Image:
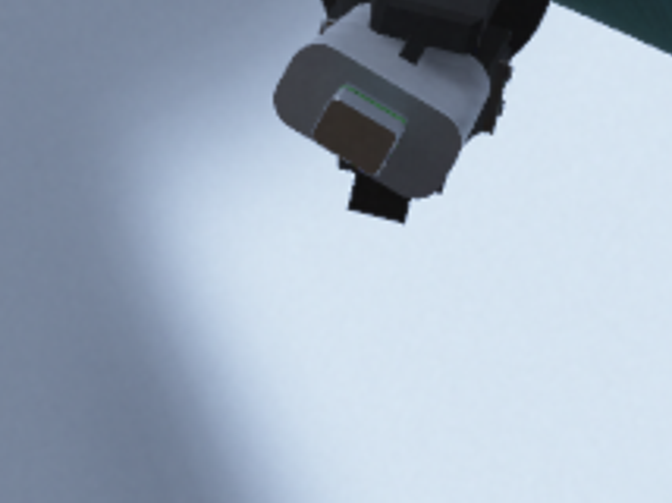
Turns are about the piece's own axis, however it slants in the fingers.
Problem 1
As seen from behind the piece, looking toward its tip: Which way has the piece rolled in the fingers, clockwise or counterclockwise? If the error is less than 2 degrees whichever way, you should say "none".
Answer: Counterclockwise

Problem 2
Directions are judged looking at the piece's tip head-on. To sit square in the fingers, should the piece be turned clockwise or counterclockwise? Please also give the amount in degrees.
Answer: 16 degrees counterclockwise

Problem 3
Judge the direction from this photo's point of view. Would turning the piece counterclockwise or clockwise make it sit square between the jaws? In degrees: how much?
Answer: 16 degrees counterclockwise

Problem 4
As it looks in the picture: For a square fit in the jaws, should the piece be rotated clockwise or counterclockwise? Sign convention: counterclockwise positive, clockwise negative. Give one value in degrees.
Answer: 16
